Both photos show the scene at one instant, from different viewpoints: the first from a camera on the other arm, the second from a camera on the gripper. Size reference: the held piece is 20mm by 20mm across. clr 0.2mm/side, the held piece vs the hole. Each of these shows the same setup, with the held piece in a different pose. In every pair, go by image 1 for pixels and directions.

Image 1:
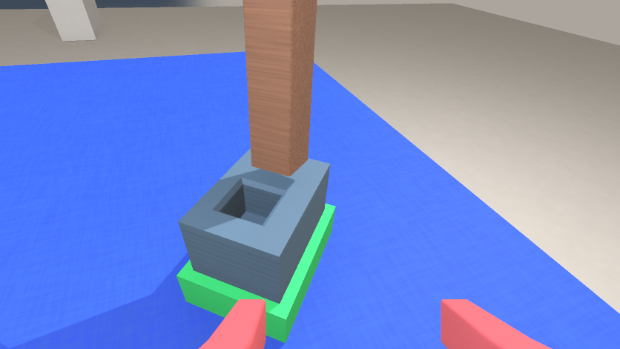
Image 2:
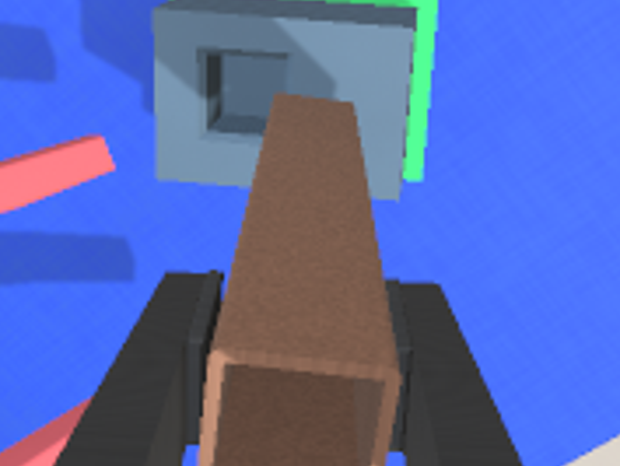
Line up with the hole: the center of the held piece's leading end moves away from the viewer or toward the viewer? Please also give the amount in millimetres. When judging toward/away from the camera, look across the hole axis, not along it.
14 mm toward
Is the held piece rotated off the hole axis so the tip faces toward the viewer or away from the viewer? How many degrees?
8 degrees toward
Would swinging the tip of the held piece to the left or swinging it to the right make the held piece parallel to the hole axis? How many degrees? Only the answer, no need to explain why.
1 degree right
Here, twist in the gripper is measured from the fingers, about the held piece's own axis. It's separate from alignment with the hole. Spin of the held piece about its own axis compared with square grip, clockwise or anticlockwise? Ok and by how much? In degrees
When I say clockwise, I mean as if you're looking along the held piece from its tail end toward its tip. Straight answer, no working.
5 degrees clockwise
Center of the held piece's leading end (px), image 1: [280, 162]

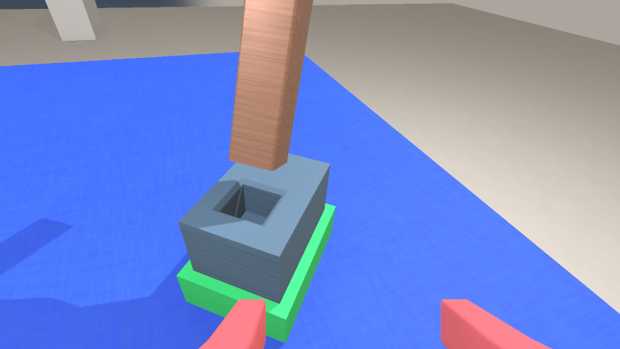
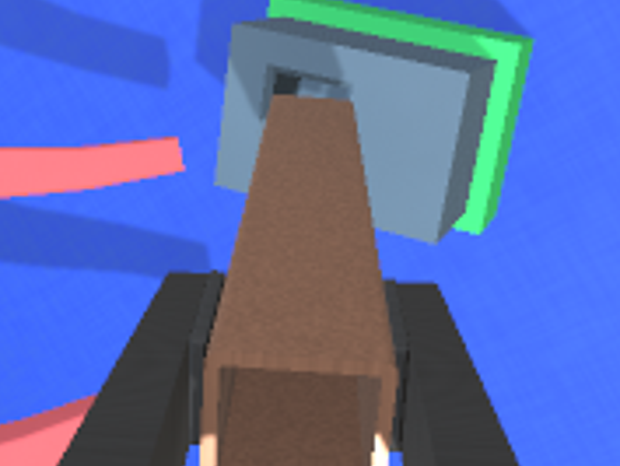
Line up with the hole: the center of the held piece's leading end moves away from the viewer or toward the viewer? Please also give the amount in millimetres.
7 mm toward
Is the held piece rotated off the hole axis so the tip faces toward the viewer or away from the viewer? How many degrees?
20 degrees toward
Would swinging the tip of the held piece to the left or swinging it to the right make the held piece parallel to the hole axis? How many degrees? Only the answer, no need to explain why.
11 degrees right
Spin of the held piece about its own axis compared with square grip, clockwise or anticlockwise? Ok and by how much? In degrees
2 degrees clockwise
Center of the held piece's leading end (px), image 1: [259, 161]

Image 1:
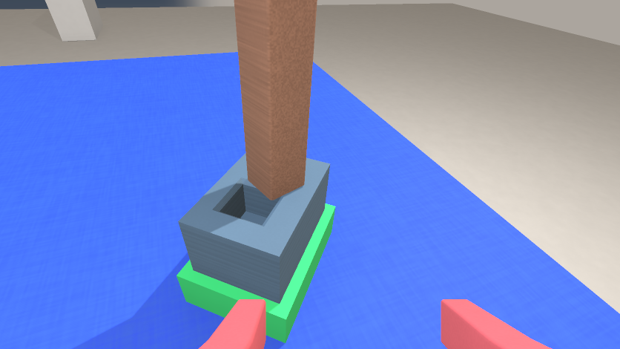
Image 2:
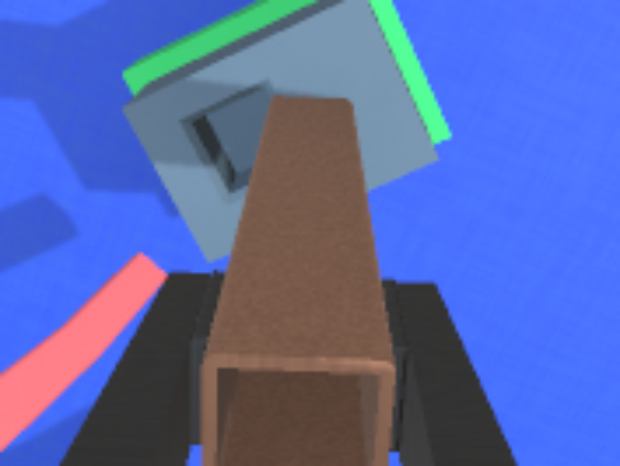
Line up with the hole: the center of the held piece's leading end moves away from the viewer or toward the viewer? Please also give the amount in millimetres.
11 mm toward
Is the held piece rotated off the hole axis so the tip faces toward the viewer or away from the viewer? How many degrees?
1 degree toward
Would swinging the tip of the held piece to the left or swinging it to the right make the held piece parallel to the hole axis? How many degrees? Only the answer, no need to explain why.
0 degrees
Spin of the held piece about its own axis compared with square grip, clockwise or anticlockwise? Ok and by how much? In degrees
0 degrees
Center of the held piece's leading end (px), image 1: [276, 181]
